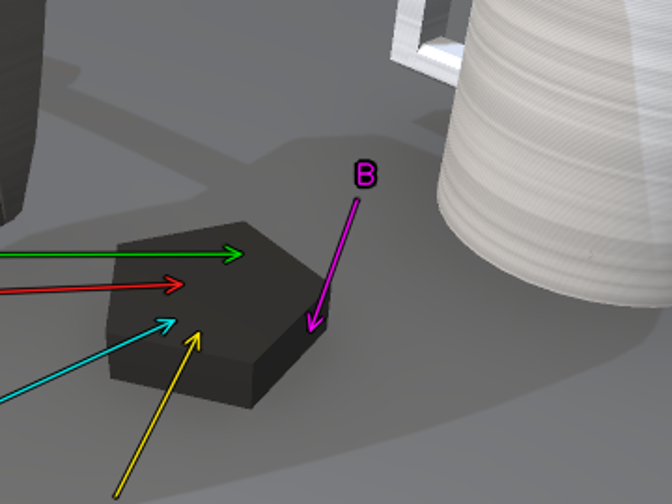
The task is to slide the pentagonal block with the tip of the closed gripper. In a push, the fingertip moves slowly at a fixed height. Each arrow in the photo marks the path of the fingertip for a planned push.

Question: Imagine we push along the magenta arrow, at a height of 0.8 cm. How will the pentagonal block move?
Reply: It slides, and turns clockwise by about 35° (seen from above).
